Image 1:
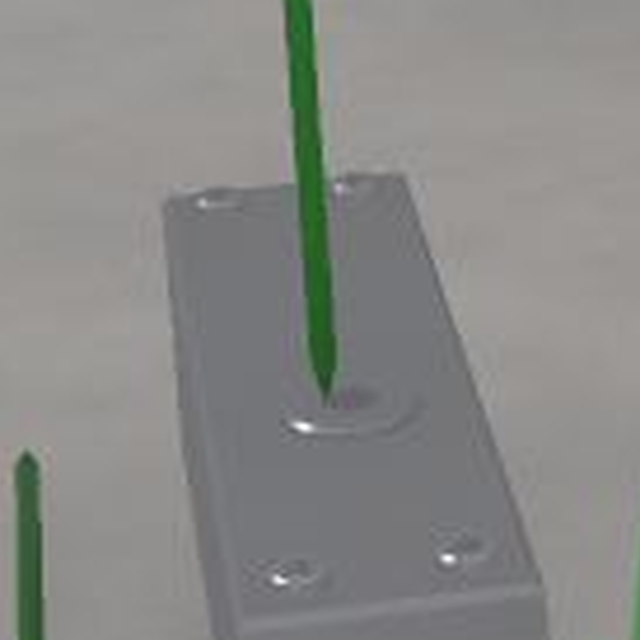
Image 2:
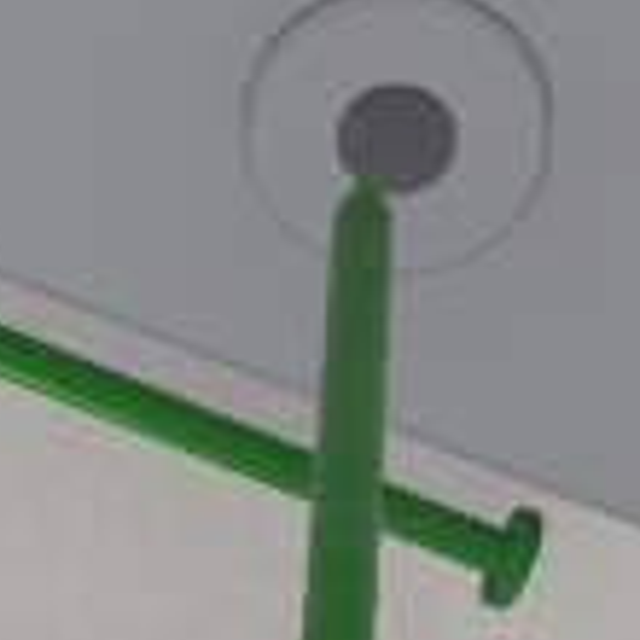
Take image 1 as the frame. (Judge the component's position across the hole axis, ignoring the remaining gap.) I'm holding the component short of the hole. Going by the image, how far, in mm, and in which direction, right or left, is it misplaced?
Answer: 2.1 mm, left

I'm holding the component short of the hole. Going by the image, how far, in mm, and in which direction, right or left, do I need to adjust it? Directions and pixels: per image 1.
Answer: 2.1 mm, right
